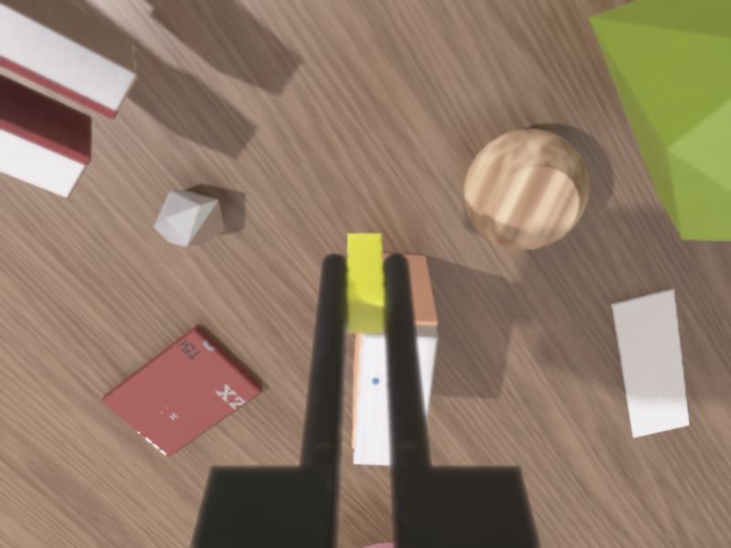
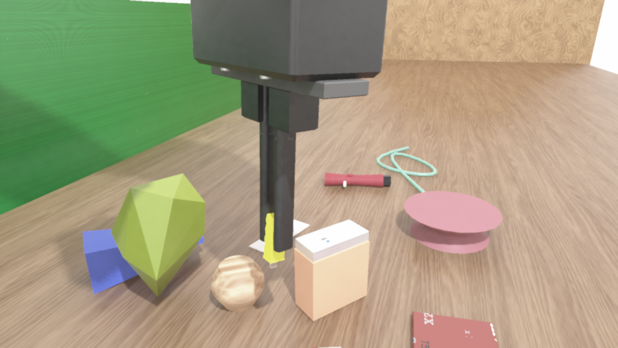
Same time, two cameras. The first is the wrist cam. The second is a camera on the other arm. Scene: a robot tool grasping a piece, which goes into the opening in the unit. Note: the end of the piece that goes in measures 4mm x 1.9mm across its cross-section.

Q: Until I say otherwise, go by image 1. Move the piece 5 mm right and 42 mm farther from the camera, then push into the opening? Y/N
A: No. Swing the piece's rear end 8.0 deg closer to the camera, pivoting on its tip. Roll it 3.5 deg clockwise, as seen from its rear end. Then make that move, and guide it straight in.
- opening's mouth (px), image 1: [391, 381]
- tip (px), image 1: [364, 238]
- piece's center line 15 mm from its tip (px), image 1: [365, 275]
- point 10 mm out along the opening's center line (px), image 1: [392, 405]
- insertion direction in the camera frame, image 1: [0.00, -0.45, 0.89]
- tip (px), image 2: [273, 267]
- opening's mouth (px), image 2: [323, 238]
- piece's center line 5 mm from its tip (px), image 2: [273, 258]
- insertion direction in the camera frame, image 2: [0.01, 0.94, 0.35]
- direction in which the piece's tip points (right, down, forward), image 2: [-0.10, 0.96, 0.26]
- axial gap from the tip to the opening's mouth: 1 mm
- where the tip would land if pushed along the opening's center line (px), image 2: [273, 268]
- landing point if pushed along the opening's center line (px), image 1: [364, 236]
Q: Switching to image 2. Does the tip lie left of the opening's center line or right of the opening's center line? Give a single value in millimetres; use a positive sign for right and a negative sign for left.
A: -29
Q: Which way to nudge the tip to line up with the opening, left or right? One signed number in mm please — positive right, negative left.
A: 29
